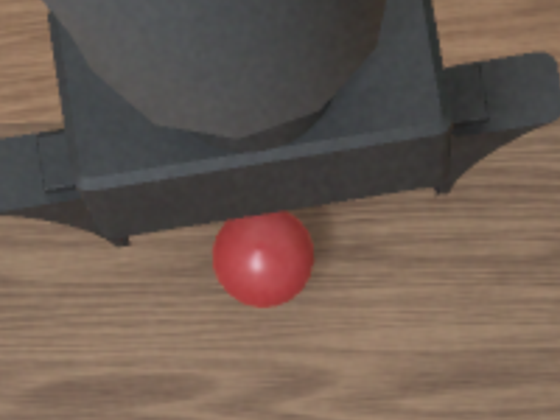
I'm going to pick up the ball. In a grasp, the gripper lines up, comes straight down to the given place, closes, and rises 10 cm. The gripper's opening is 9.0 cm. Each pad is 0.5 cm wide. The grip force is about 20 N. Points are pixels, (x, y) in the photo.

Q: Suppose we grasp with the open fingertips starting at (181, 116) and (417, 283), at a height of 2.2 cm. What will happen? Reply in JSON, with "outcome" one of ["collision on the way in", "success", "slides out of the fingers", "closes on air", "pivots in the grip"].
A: {"outcome": "closes on air"}
